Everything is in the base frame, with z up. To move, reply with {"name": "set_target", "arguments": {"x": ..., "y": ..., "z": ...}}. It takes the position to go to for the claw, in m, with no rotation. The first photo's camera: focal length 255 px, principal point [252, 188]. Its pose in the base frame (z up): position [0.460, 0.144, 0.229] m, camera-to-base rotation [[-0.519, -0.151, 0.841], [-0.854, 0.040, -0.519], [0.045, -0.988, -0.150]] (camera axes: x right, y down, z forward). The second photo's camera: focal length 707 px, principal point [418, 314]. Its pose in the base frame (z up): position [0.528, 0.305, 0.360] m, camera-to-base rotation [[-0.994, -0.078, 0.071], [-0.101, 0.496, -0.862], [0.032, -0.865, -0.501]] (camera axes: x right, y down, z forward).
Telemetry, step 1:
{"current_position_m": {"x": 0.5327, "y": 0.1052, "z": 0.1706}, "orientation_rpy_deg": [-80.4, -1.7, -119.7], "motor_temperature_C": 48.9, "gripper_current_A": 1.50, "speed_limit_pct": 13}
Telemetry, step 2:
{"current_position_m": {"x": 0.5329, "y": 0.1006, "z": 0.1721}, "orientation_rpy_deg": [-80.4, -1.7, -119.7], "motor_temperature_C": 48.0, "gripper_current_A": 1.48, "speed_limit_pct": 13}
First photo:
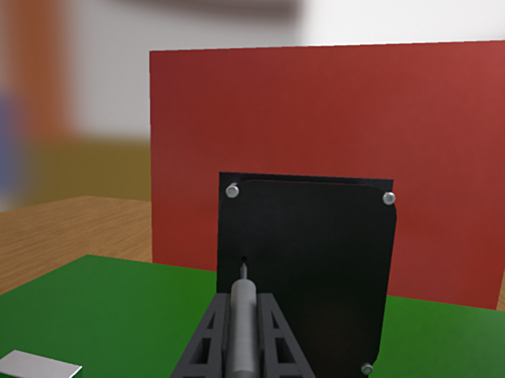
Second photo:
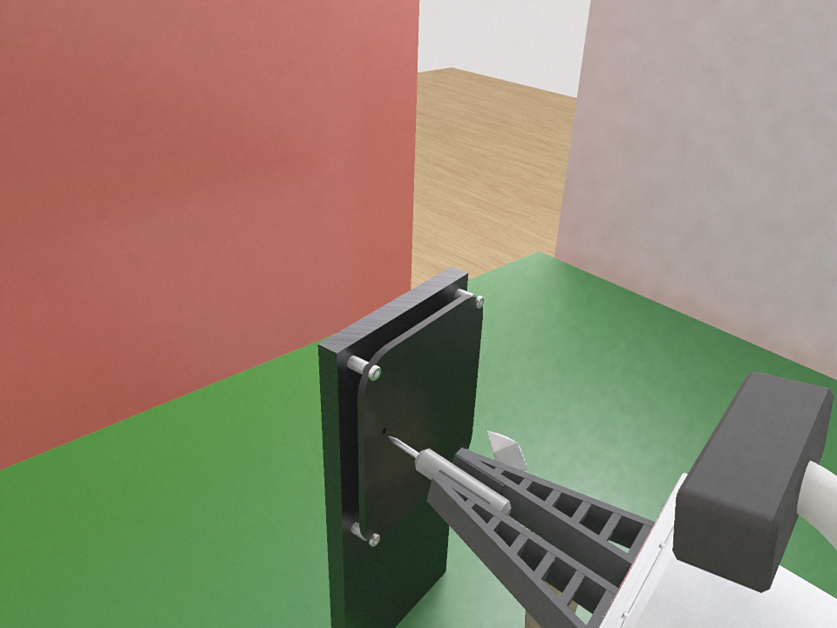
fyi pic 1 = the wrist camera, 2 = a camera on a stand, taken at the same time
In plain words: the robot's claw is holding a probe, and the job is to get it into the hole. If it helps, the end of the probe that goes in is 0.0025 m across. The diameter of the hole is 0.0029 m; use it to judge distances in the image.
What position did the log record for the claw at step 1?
{"x": 0.5327, "y": 0.1052, "z": 0.1706}

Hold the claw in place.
{"name": "set_target", "arguments": {"x": 0.5329, "y": 0.1006, "z": 0.1721}}

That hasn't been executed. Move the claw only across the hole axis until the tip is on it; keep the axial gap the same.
{"name": "set_target", "arguments": {"x": 0.5329, "y": 0.1006, "z": 0.1736}}
